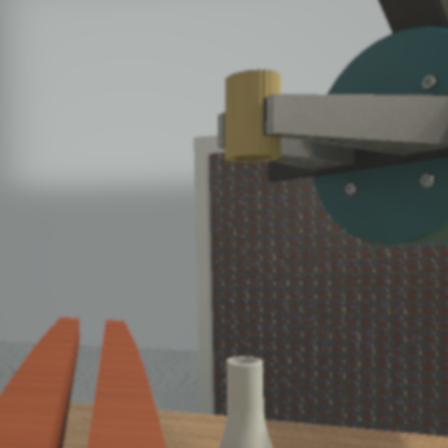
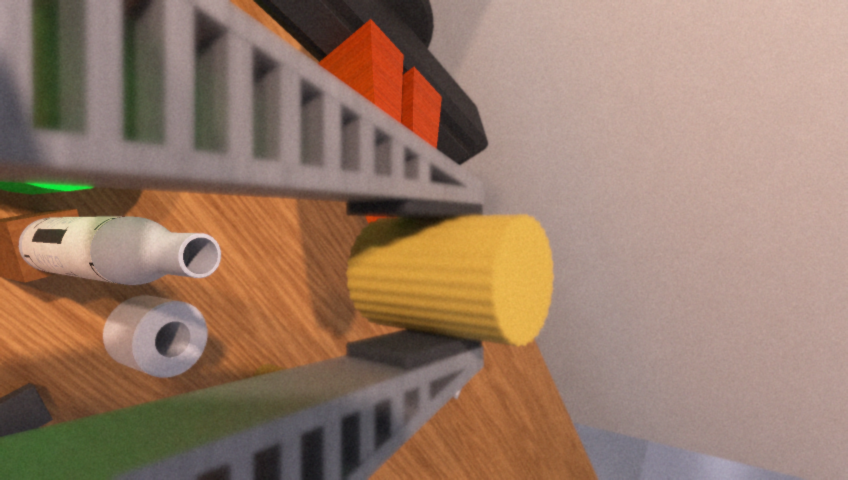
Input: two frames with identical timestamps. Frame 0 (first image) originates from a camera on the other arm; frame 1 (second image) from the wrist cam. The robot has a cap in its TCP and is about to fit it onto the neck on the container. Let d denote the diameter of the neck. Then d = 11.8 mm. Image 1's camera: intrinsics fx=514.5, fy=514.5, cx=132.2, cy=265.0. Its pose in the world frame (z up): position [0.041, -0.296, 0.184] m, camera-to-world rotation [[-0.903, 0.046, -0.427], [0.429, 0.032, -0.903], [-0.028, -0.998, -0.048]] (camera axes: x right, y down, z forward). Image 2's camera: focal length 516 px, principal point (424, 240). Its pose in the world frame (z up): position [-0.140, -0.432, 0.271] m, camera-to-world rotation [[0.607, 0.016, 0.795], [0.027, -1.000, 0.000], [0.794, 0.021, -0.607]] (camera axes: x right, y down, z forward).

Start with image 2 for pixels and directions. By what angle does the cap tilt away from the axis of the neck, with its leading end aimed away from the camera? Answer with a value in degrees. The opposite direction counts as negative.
1
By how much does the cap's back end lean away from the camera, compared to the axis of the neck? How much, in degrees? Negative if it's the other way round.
-1
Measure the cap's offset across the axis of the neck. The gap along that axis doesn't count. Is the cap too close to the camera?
Yes.
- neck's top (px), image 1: (244, 360)
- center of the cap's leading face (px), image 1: (252, 158)
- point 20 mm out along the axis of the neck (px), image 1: (243, 302)
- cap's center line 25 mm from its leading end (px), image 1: (252, 83)
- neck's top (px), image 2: (200, 255)
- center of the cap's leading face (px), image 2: (386, 270)
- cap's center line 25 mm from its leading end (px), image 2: (514, 279)
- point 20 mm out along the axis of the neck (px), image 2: (245, 259)
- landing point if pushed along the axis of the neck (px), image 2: (183, 255)
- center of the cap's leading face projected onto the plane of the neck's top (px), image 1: (255, 359)
